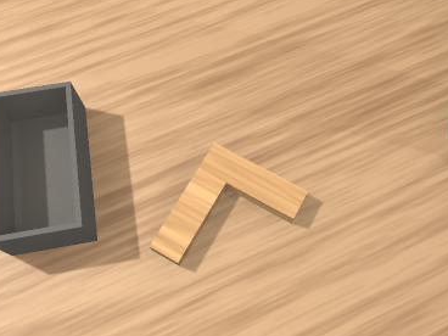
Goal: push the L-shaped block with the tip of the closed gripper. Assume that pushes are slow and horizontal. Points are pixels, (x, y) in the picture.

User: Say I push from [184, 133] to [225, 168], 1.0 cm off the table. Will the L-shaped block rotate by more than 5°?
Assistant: Yes.
